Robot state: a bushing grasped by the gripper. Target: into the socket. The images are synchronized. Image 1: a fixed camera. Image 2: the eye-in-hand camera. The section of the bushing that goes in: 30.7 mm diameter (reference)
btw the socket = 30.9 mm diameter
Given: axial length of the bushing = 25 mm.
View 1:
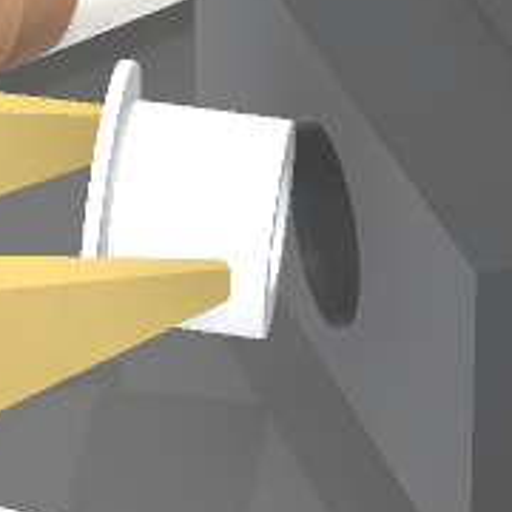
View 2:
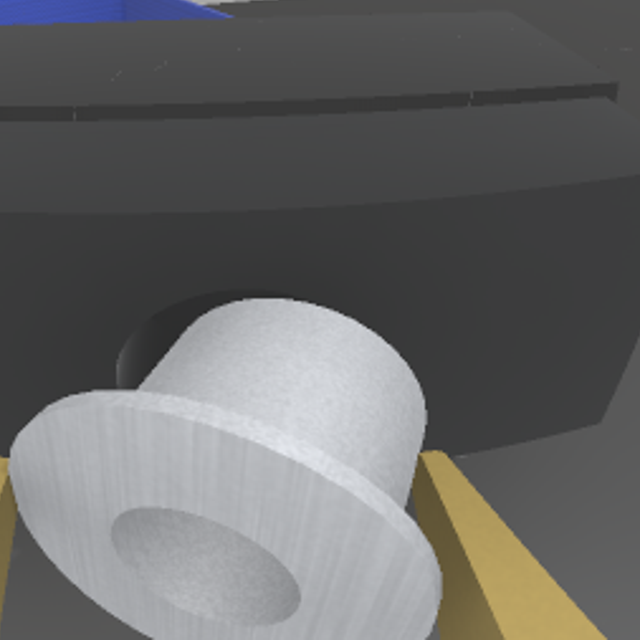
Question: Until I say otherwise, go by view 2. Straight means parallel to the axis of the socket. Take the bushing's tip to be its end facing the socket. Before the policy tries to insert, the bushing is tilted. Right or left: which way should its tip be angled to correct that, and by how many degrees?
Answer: Left, 24.3 degrees
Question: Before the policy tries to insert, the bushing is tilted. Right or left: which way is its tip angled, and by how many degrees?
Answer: Right, 24.3 degrees
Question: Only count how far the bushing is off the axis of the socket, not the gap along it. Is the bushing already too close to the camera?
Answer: Yes
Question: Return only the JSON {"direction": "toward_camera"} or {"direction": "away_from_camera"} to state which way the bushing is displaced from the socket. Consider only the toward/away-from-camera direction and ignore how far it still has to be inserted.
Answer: {"direction": "toward_camera"}
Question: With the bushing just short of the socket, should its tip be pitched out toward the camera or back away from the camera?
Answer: Out toward the camera
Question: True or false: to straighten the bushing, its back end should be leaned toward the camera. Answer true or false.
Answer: false
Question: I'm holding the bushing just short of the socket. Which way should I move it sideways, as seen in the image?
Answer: Left.
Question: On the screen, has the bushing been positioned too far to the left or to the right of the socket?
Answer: It has been positioned too far to the right.
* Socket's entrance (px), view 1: (324, 225)
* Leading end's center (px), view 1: (279, 229)
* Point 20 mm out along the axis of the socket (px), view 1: (188, 247)
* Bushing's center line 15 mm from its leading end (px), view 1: (172, 215)
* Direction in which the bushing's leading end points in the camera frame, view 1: [0.98, 0.13, -0.12]
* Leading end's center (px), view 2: (292, 407)
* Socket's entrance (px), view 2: (238, 380)
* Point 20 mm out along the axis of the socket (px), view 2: (247, 509)
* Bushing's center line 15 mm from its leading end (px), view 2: (243, 499)
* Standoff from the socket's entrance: 9 mm
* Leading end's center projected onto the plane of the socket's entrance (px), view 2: (284, 357)
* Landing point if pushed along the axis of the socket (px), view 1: (337, 220)
